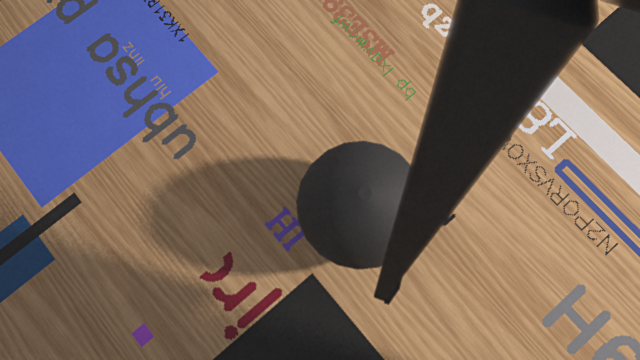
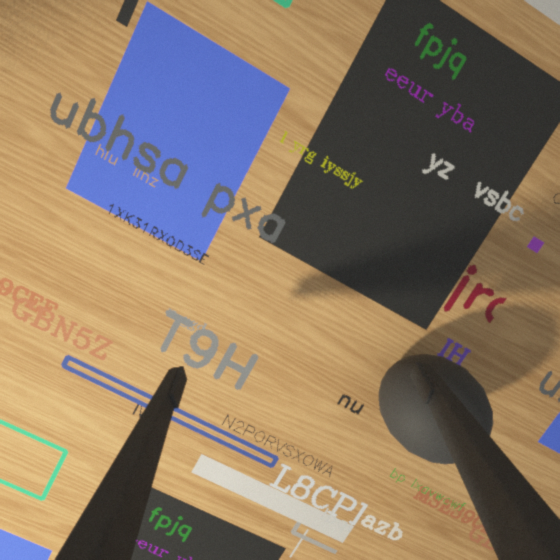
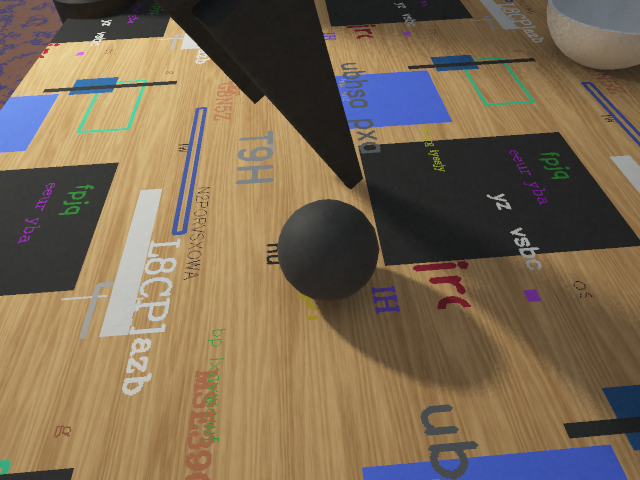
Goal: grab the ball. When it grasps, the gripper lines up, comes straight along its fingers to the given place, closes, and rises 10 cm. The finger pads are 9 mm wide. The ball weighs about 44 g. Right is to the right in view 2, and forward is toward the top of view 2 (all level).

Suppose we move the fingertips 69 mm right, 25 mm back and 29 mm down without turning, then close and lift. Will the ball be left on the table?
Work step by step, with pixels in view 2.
Open fingertips: [328, 389] and [505, 386]
Their height above the table: 16 mm
Way in: clear.
The fingers overlap it by 37 mm from their tips.
Width at the pads: 52 mm
Once gripped, the pads press on it head-on.
Weight: about 44 g
Center of mass: [430, 404]
The pads can hold that.
Answer: No.
